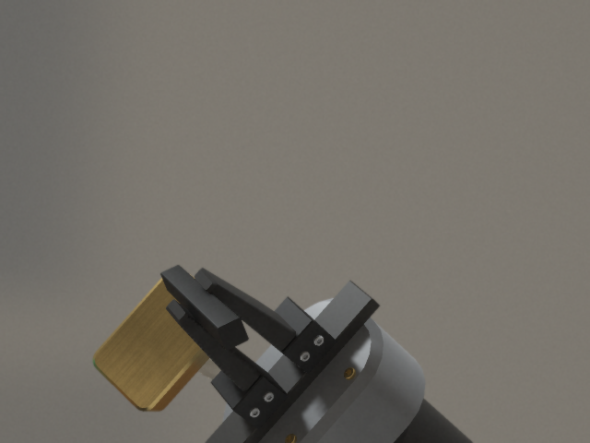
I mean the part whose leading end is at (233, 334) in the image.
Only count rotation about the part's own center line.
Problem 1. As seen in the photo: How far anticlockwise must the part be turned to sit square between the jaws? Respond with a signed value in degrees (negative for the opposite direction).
26
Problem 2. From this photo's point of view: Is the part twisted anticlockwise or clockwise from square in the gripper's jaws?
Clockwise
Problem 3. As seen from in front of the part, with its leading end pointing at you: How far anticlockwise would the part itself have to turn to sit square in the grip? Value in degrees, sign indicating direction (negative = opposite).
26
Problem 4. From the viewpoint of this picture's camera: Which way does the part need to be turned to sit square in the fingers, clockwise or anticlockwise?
Anticlockwise
